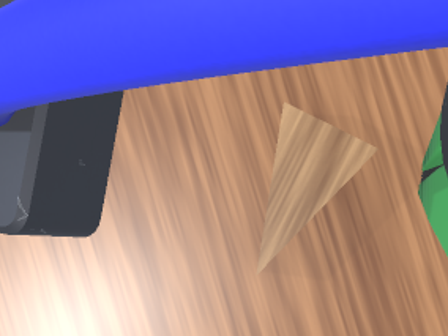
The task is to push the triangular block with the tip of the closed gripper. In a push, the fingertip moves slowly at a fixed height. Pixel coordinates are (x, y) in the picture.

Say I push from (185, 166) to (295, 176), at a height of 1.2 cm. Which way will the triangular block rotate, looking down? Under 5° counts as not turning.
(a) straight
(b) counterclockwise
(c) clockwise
a
